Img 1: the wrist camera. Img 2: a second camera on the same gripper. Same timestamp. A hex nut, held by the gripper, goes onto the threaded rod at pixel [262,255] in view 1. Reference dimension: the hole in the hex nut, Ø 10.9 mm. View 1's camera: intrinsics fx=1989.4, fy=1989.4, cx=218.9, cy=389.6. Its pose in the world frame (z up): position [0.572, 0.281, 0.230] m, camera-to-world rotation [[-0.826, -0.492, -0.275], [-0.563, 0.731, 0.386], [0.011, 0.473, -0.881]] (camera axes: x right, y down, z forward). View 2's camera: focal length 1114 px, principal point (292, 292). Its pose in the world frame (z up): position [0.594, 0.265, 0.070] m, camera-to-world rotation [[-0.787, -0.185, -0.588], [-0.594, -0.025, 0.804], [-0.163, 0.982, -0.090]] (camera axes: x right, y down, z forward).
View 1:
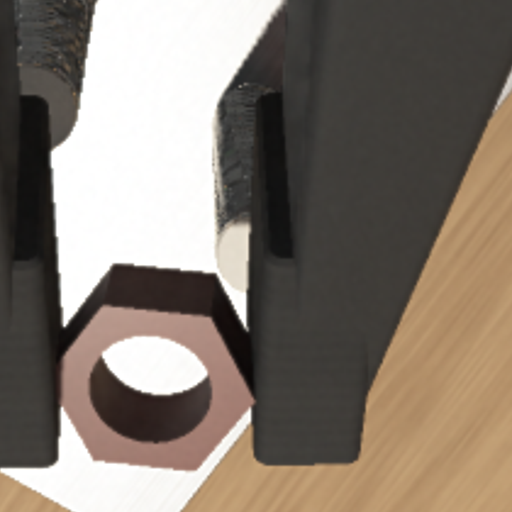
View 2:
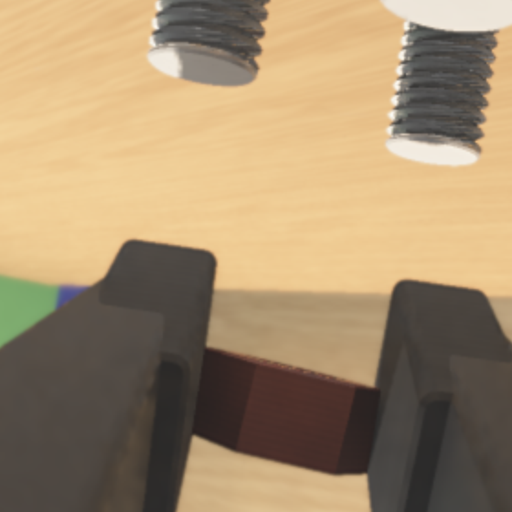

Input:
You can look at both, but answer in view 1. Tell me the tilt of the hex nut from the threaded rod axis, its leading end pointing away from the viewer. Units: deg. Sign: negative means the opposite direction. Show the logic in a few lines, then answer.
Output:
If it were straight, the hex nut would be seen about 27° from end-on
It's seen about 30° from end-on
Its back end leans 30 - 27 = 3° away from the viewer, so its leading end points toward the viewer
Answer: -3

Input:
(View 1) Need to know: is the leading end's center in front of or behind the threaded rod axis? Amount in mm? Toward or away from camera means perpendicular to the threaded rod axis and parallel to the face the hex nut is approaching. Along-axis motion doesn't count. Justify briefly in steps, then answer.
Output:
View 1: leading end at (159, 343), threaded rod at (262, 255)
View 2: leading end at (296, 367), threaded rod at (432, 153)
Let g be the gap along the axis, d the offset away from view 1's camera, and s the offset to the right in view 1
s ≈ -10.1 mm
In view 1 it looks 7.2 mm out along the axis: 0.41 g + 0.91 d + 0.05 s = 7.2
In view 2 it looks 22.3 mm out along the axis: 0.97 g + 0.23 d + 0.03 s = 22.3
Solving: g = 23.8 mm, d = -2.3 mm
Answer: In front, 2.3 mm

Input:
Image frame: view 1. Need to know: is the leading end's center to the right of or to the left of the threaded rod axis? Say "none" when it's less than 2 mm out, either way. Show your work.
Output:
Leading end at (159, 343), threaded rod at (262, 255)
Gap along the axis ≈ 23.7 mm
Pushed straight on, it lands at (162, 237)
Its miss has a component of 98.9 px to the left
Scale that way ≈ 9.79 px/mm
Offset = 98.9 / 9.79 = 10.1 mm
Answer: Left

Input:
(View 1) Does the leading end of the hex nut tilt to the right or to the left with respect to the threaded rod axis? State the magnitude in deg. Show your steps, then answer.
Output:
Leading end at (159, 343)
10 mm back along its center line: (148, 399)
If it were straight, that would be at (157, 395)
The difference has a component of 8.9 px to the left
At about 11.5 px/mm, that's 8.9 / 11.5 = 0.8 mm
Its back end leans asin(0.8 / 10) = 5° that way, so its leading end points to the right
Answer: Right, 5 degrees

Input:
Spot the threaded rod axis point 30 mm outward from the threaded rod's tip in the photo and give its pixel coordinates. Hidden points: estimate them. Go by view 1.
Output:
(272, 395)

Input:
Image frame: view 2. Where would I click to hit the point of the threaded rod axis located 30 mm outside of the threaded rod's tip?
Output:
(386, 448)

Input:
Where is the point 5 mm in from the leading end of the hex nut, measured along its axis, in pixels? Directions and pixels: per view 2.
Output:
(284, 418)

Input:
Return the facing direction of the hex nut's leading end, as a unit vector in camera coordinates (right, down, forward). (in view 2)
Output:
[0.24, -0.97, 0.04]

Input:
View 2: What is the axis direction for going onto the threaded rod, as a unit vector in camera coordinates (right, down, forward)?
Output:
[0.16, -0.98, 0.09]

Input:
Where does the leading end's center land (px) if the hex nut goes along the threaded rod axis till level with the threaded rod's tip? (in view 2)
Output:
(335, 131)

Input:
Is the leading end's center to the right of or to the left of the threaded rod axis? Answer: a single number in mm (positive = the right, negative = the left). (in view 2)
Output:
-9.9

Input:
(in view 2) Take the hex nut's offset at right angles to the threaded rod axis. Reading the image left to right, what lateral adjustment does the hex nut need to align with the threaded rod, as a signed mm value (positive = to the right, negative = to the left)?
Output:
+9.9 mm

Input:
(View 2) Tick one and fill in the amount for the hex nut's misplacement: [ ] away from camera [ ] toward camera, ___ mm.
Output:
Toward camera, 3.0 mm

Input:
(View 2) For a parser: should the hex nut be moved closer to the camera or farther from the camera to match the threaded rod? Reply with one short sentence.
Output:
It should be moved farther from the camera.
